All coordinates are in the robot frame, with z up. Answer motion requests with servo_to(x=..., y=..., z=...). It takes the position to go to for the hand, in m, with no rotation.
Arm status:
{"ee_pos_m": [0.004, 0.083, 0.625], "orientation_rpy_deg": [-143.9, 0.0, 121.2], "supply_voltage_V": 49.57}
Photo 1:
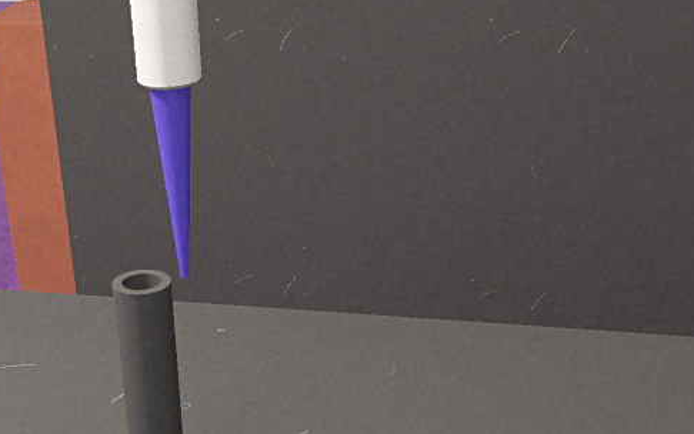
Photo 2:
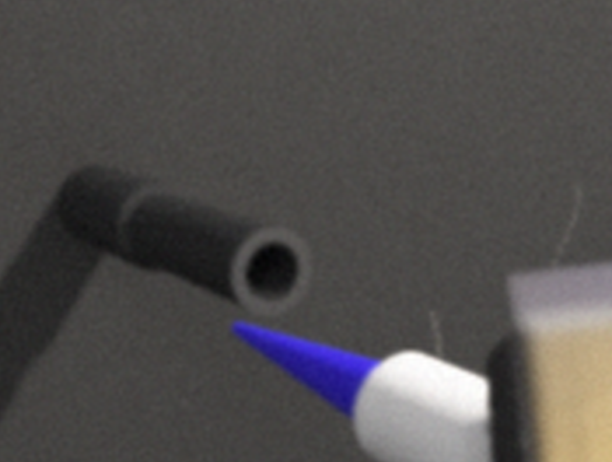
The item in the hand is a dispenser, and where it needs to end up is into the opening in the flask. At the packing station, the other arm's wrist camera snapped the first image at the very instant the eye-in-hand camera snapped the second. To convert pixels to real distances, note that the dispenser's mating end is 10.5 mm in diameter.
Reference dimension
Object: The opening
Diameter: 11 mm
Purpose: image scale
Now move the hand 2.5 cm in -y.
servo_to(x=0.004, y=0.058, z=0.625)
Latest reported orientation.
[-143.9, 0.0, 121.2]
